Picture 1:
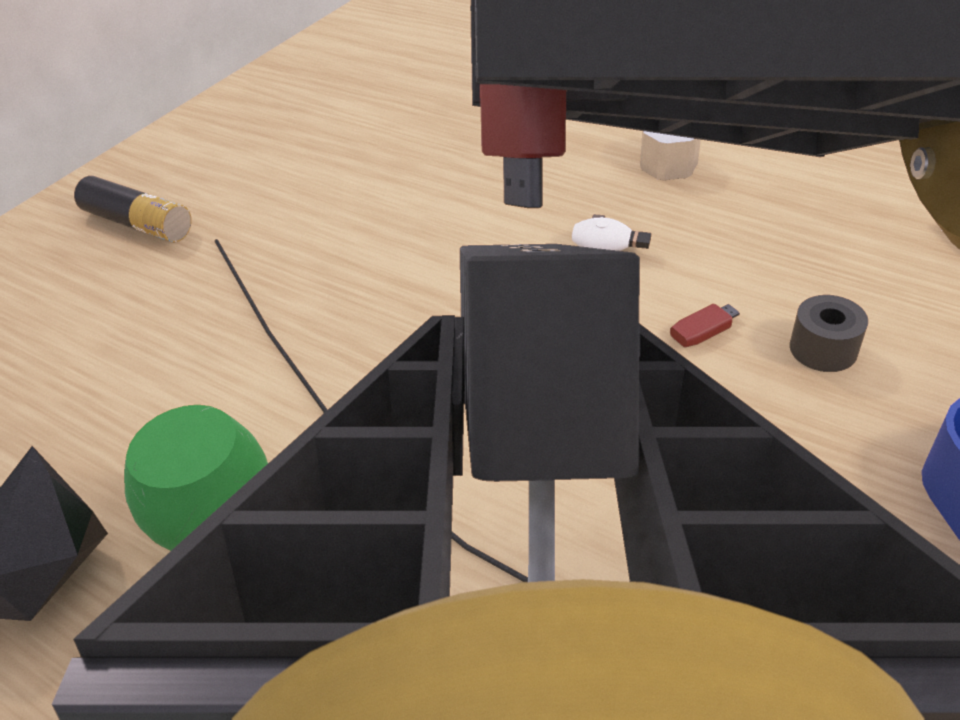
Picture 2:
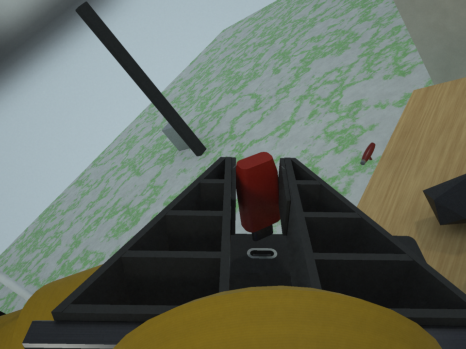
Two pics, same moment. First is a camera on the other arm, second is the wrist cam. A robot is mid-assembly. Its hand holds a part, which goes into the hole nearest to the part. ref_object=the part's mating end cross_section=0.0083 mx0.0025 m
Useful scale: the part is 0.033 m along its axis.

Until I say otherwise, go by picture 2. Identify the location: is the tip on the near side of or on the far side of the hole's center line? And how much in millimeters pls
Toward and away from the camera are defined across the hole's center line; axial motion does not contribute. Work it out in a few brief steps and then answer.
Picture 2: tip at (263, 236), hole at (262, 253)
Picture 1: tip at (522, 206), hole at (539, 250)
Let g be the gap along the axis, d the offset away from picture 2's camera, and s the offset to the right in picture 2
s ≈ -0.1 mm
In picture 2 it looks 6.1 mm out along the axis: 0.7 g + 0.71 d = 6.1
In picture 1 it looks 6.3 mm out along the axis: 1.0 g + 0.02 s = 6.3
Solving: g = 6.3 mm, d = 2.4 mm
=> Far side, 2.4 mm
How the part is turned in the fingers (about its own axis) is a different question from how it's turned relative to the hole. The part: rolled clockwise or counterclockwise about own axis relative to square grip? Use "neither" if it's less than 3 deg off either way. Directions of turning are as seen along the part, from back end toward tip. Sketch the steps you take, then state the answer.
Across its tip, its midline runs from (253, 240) to (272, 231)
Square in the fingers, that would run from (251, 237) to (274, 235)
So it's rolled about 27° counterclockwise
=> Counterclockwise
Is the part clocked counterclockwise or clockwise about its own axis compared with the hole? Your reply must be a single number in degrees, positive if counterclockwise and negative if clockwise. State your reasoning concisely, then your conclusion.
Across its tip, its midline runs from (253, 240) to (272, 231)
Matched to the hole, that would run from (251, 237) to (274, 235)
So it's rolled about 27° counterclockwise
=> +27
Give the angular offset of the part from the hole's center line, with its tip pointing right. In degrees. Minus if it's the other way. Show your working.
Tip at (263, 236)
30 mm back along its center line: (255, 167)
If it were straight, that would be at (267, 167)
The difference has a component of 12.4 px left
At about 3.13 px/mm, that's 12.4 / 3.13 = 4.0 mm
Its back end leans asin(4.0 / 30) = 8° that way, so its tip points right
=> +8
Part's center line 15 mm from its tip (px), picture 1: (521, 96)
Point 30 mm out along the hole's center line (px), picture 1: (538, 32)
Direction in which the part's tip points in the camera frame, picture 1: [0.02, 0.96, 0.28]
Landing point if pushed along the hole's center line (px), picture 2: (262, 248)
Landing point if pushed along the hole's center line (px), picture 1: (523, 250)
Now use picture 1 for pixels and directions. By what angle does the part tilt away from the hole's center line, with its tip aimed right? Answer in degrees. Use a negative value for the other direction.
0
